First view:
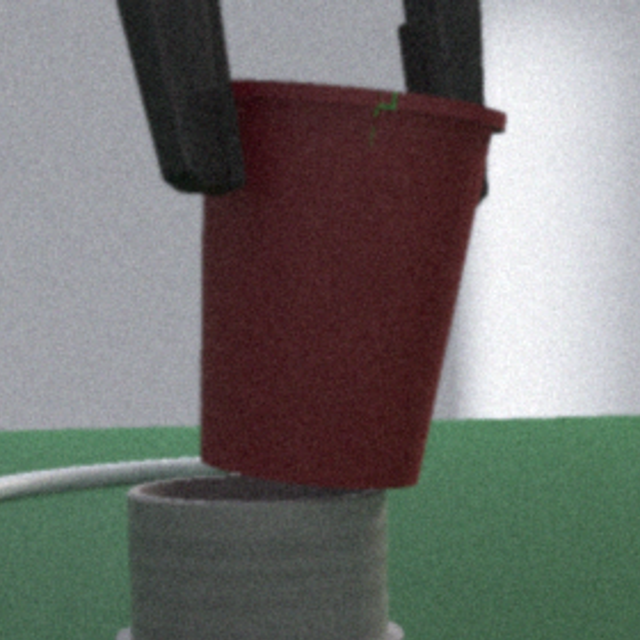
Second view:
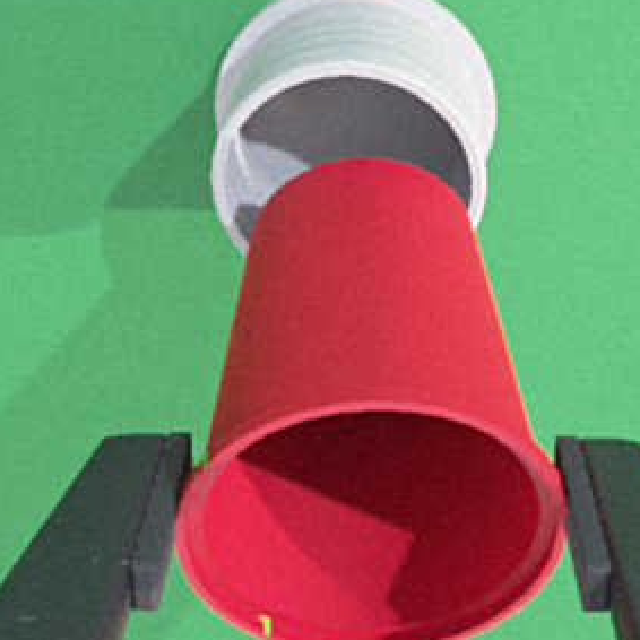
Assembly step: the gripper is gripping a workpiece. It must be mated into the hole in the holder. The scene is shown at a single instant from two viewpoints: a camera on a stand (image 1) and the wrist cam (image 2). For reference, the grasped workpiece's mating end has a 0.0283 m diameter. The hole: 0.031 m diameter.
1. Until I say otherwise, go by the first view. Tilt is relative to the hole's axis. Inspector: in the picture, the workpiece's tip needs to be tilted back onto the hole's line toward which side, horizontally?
Right

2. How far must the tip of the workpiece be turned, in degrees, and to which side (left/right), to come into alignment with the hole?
7 degrees, right

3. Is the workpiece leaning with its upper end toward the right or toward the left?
Its upper end is leaning toward the right.

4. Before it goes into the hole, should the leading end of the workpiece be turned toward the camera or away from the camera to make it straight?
toward

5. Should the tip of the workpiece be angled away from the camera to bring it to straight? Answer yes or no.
no

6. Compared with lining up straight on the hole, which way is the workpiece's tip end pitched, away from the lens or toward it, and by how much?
Away from the lens, 2°

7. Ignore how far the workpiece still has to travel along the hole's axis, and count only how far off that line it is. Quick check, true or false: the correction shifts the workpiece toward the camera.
False

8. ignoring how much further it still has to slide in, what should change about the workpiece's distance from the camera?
make it farther

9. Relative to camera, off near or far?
Near

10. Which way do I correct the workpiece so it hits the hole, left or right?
left
